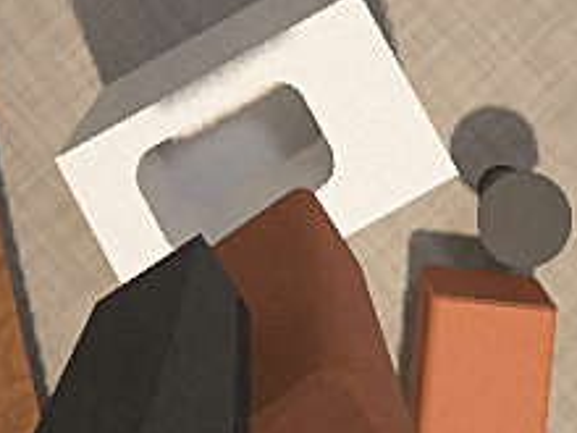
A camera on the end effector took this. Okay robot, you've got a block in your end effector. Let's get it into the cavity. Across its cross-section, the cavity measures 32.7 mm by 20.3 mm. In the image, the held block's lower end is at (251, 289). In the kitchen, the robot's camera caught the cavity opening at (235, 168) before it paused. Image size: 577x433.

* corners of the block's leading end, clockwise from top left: (140, 301), (304, 186), (362, 276), (195, 396)
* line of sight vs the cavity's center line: 20 degrees
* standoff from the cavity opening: 36.6 mm
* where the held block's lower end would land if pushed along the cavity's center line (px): (252, 181)
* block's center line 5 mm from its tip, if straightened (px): (251, 309)

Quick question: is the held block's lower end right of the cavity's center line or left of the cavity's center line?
right

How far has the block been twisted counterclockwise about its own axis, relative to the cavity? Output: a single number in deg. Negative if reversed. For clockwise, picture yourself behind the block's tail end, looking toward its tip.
5

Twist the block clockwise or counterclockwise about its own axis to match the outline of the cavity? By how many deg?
clockwise, 5 degrees

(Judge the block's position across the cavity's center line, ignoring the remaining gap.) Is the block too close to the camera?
No.

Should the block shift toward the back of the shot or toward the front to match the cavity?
Toward the front

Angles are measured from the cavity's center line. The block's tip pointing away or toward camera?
away

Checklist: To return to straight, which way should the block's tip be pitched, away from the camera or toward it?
The tip should be pitched 7° toward the camera.
